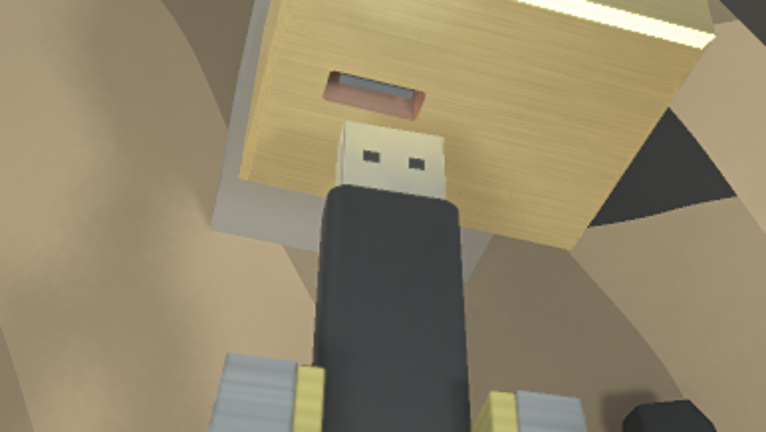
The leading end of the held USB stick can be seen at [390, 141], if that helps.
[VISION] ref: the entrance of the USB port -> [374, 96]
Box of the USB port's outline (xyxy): [321, 69, 427, 121]
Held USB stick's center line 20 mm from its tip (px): [389, 266]
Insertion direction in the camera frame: [0.04, -0.79, 0.61]
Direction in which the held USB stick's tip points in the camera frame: [0.01, -0.75, 0.66]
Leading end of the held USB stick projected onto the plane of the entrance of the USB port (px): [393, 77]
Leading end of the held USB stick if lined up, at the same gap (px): [370, 160]
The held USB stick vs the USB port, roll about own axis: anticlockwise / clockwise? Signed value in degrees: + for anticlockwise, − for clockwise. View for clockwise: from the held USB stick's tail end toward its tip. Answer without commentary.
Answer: 4
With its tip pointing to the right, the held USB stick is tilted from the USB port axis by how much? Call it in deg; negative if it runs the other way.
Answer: -2
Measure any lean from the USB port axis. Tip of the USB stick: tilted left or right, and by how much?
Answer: Left by 2°
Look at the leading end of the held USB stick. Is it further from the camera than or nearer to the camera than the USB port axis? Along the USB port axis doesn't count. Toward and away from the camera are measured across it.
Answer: Nearer
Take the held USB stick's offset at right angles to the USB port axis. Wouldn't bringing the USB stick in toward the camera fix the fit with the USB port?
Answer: No
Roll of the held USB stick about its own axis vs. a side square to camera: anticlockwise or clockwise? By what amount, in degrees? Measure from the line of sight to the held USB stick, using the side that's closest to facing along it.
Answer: Clockwise, 12 deg
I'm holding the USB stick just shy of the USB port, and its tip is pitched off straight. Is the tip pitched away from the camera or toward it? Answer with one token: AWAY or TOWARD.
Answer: AWAY
